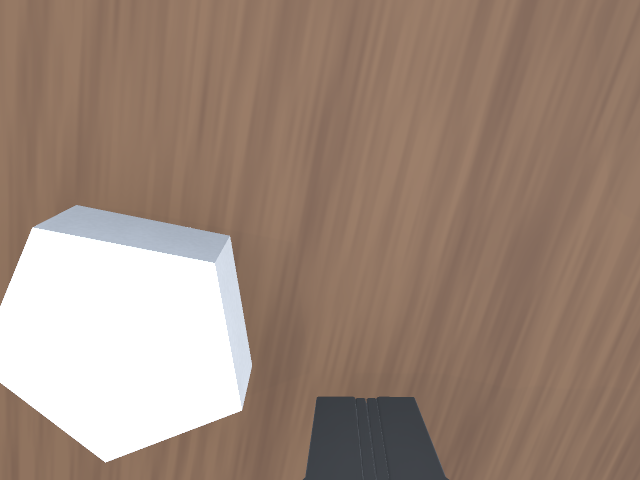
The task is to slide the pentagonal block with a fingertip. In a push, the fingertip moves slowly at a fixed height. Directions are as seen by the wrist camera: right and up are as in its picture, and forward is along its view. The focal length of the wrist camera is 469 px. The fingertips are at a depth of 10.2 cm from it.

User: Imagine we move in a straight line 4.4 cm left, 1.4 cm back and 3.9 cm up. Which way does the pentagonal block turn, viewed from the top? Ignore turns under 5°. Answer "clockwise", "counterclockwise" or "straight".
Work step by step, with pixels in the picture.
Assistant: The push goes from [364, 417] to [139, 237].
In the picture, it goes mostly left.
The center of mass is at [130, 330]. Projected to the push's height, it's at [127, 335].
The push's line passes above the center of mass.
Pushing left, above the center of mass, turns it counterclockwise.
Answer: counterclockwise
